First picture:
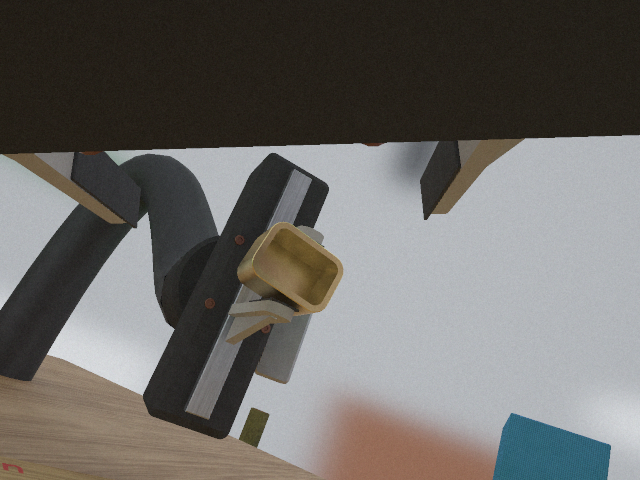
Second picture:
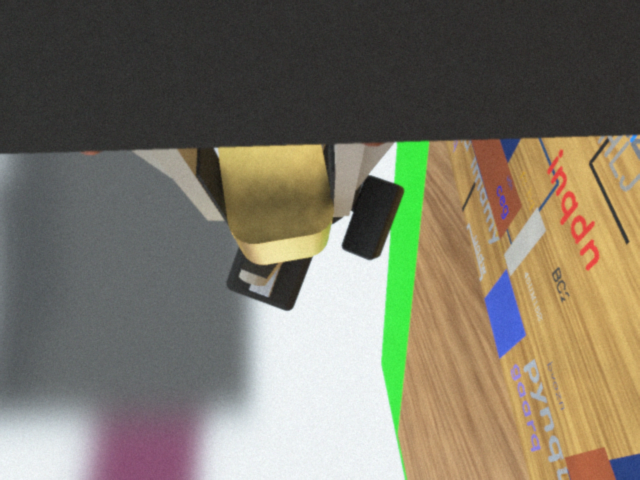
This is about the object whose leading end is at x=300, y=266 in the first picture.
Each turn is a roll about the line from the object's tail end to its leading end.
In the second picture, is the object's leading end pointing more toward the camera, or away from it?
Away

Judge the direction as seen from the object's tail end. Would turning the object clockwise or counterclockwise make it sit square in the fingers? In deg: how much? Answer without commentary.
Clockwise, 9°

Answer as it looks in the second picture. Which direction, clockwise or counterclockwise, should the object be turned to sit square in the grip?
Clockwise

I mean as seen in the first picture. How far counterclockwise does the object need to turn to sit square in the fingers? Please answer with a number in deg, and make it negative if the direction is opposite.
9

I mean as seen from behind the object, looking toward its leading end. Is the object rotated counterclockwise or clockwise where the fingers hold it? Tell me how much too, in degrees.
Counterclockwise, 9°
